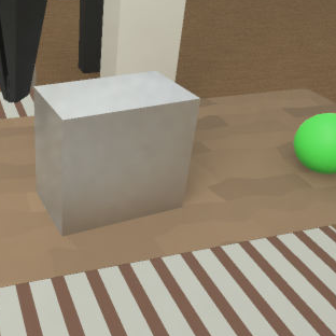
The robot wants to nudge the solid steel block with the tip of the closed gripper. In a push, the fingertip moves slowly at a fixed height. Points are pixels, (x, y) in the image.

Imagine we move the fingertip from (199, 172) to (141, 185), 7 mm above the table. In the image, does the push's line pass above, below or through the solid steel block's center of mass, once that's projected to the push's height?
Through it

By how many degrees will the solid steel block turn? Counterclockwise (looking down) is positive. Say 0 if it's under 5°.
0
